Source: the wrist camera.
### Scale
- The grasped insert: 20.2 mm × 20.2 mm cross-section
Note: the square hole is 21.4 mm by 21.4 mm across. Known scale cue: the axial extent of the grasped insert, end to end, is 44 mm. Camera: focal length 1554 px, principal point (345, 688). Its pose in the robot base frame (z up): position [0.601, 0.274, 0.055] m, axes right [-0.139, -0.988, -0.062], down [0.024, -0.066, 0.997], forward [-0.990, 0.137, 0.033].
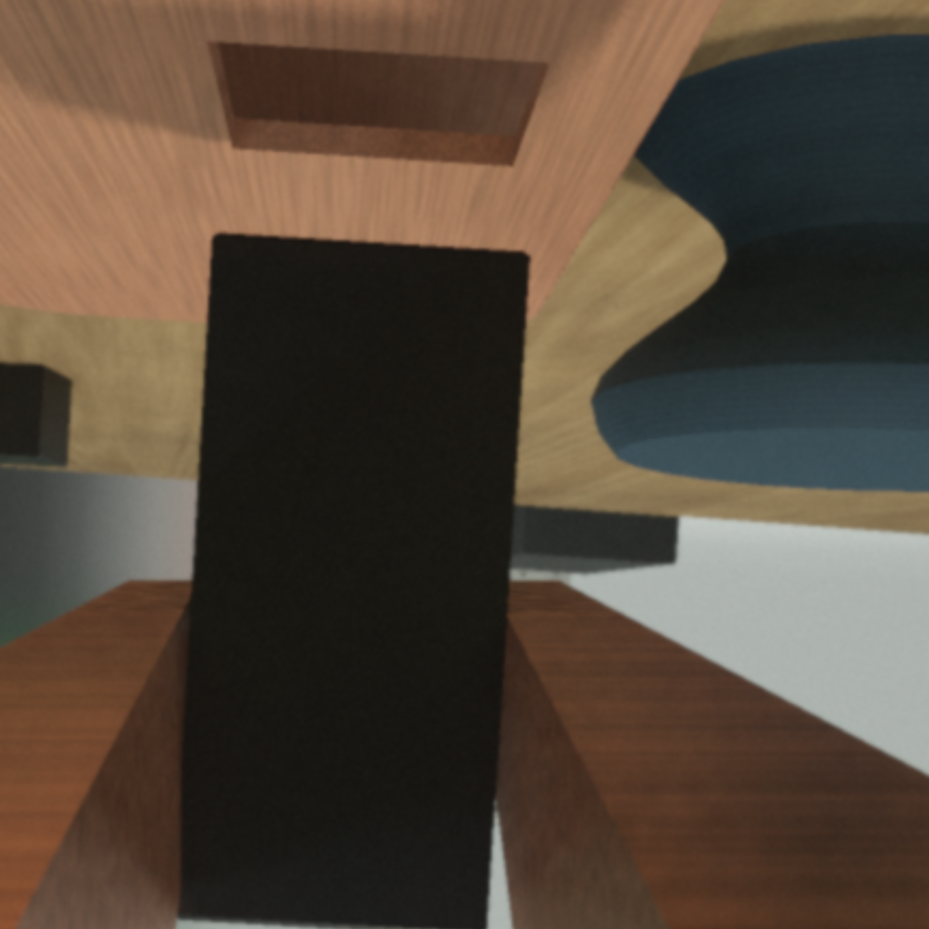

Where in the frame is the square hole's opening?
(375, 110)
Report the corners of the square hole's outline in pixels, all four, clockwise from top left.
(207, 41), (550, 62), (513, 166), (232, 148)
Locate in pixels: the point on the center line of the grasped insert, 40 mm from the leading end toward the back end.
(334, 849)
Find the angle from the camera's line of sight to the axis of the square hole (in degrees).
71°
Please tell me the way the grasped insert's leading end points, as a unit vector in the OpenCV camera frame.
[0.06, -1.00, -0.03]
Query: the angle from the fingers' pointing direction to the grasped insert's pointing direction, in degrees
68°
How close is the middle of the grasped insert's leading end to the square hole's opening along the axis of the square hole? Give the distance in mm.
11.5 mm
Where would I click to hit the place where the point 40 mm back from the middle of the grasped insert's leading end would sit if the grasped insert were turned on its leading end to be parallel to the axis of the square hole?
(333, 849)
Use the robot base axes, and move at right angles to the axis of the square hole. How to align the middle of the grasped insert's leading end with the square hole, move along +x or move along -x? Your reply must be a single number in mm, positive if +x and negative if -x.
0.0
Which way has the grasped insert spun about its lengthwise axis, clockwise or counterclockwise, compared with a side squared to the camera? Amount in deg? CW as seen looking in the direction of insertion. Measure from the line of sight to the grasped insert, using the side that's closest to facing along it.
0°
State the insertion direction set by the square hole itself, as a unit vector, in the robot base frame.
[0.00, 0.00, -1.00]
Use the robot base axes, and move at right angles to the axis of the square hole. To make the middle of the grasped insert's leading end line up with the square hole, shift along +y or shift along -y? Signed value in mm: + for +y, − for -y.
0.3
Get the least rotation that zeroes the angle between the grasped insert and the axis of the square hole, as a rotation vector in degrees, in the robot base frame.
[0, 0, 0]
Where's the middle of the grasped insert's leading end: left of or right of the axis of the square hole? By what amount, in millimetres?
right, 0.3 mm
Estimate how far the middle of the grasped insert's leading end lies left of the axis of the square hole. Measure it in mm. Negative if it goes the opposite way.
-0.3
